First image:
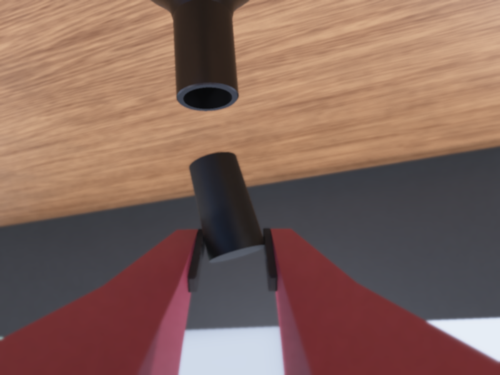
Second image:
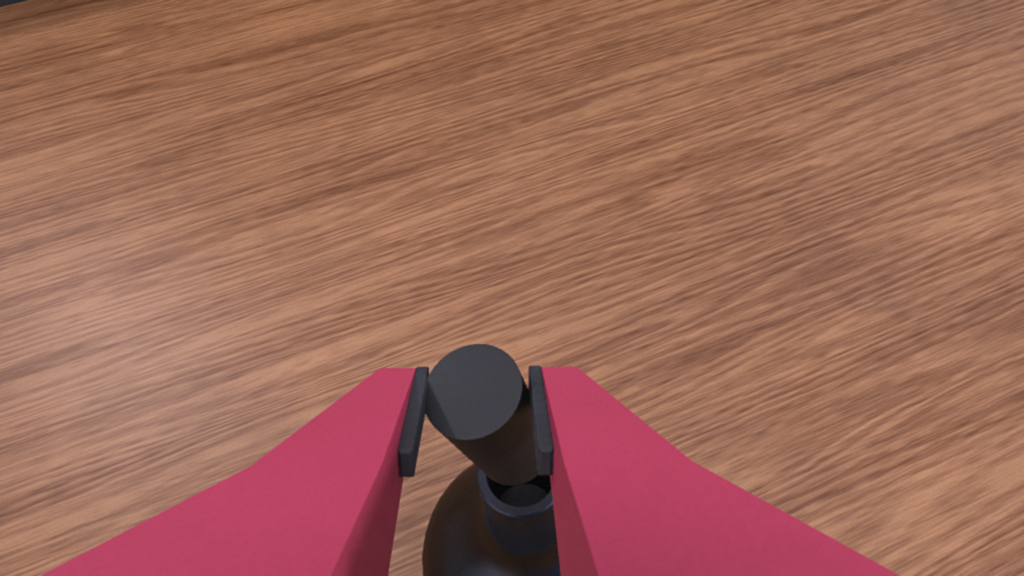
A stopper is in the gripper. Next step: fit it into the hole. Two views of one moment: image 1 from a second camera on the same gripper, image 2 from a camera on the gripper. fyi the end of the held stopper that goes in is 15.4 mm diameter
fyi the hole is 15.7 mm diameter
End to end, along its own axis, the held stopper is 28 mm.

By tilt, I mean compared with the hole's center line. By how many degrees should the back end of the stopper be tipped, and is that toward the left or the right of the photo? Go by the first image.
11°, toward the left.
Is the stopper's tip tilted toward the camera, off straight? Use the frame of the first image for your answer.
No.
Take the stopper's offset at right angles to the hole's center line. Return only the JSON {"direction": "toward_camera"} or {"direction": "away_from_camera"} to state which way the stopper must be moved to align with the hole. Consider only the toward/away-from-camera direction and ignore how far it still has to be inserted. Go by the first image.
{"direction": "away_from_camera"}
